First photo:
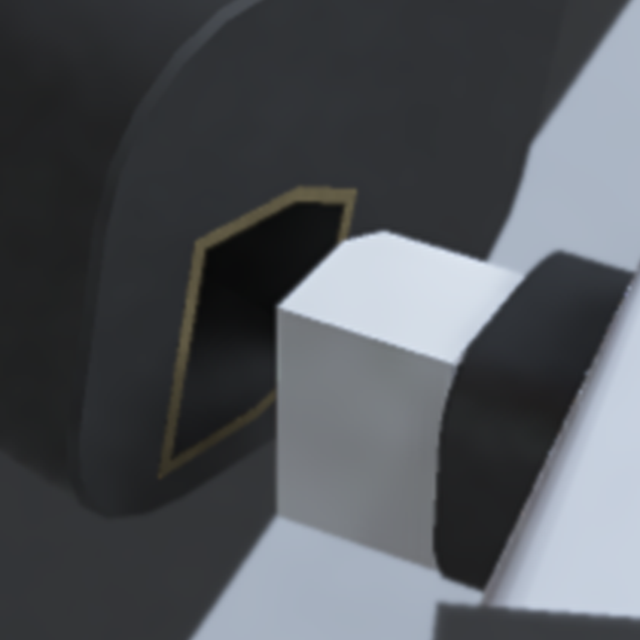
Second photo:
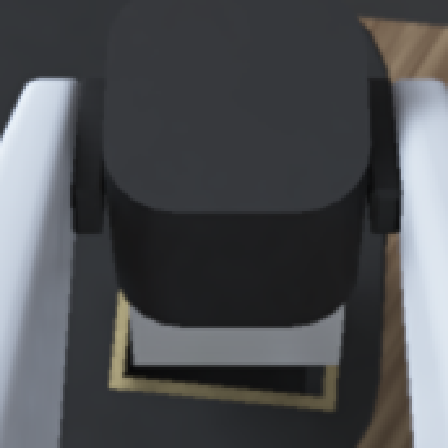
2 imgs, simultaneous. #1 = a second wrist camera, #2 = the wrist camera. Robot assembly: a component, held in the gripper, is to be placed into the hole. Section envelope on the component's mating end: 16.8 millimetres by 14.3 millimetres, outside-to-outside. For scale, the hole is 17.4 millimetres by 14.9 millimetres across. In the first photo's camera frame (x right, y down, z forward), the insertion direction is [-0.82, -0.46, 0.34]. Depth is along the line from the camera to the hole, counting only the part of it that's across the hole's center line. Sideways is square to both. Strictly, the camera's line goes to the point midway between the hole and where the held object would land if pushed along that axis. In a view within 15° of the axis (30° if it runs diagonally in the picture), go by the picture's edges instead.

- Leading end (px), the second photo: (236, 287)
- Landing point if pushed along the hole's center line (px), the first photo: (260, 314)

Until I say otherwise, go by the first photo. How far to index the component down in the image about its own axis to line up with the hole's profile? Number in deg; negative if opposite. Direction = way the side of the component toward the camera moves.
-4

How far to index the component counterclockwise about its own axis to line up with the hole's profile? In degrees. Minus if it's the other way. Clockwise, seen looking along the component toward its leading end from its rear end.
-4

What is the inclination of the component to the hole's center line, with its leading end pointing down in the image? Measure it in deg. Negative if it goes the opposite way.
13
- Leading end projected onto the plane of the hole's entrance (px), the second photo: (228, 304)
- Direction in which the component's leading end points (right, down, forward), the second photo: [0.00, 0.57, 0.82]
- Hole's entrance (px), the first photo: (261, 314)

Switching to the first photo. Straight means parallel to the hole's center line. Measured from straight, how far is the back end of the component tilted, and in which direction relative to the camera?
3°, away from the camera

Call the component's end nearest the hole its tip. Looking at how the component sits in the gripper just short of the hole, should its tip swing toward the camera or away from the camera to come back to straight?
Its tip should swing 3° away from the camera.
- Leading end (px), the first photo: (328, 356)
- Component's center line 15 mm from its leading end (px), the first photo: (533, 423)
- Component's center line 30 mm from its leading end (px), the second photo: (236, 104)
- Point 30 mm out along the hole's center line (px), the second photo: (275, 201)
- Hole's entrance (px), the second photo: (230, 302)
